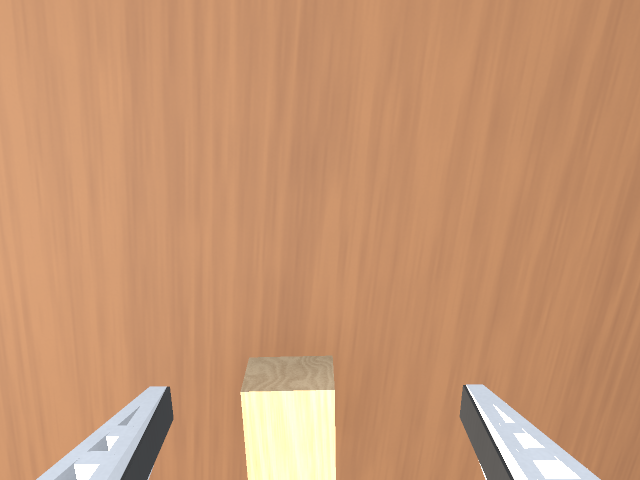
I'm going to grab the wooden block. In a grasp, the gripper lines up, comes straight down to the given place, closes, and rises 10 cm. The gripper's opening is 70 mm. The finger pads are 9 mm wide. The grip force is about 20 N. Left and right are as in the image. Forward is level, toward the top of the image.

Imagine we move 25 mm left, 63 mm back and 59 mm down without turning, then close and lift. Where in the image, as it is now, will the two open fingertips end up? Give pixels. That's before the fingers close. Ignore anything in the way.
(167, 442) and (341, 440)

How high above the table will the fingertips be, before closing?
6 mm

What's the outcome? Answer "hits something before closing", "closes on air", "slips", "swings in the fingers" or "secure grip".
secure grip

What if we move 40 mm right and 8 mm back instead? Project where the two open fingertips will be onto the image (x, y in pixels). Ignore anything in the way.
(336, 430) and (617, 428)

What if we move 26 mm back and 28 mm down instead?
(205, 415) and (427, 414)

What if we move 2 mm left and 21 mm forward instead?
(152, 326) and (458, 324)

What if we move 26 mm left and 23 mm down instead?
(102, 353) and (346, 351)
